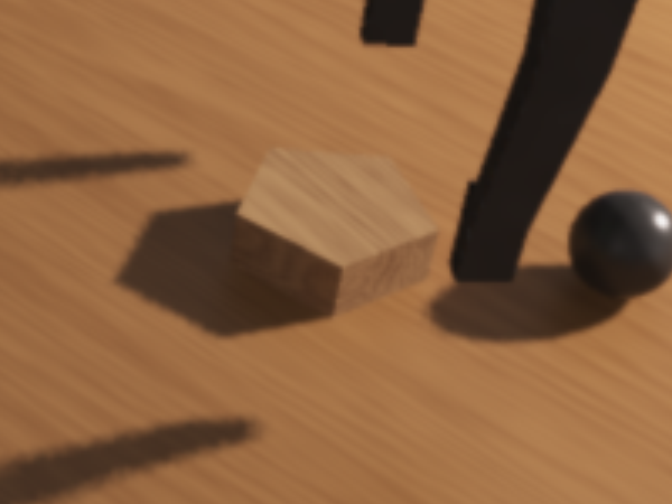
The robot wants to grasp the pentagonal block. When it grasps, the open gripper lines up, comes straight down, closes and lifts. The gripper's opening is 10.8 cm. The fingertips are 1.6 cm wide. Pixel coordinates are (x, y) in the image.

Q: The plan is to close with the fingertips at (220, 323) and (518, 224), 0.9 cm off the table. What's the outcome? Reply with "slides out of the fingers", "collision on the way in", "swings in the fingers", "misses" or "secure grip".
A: secure grip
